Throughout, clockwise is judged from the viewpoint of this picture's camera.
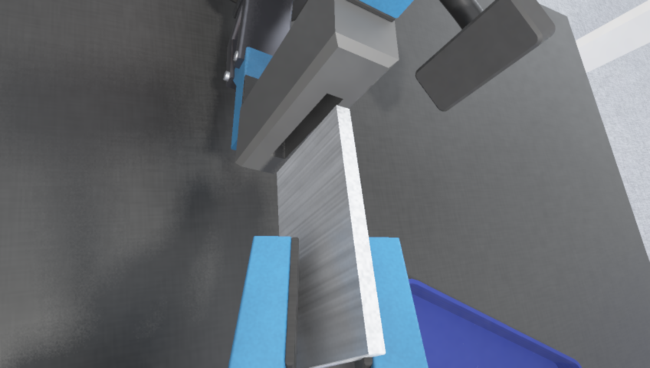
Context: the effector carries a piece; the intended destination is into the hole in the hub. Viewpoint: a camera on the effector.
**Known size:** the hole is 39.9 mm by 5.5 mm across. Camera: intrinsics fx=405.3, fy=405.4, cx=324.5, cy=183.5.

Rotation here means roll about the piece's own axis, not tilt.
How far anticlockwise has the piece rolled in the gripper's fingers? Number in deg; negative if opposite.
-28

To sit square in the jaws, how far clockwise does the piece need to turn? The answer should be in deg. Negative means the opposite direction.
-28
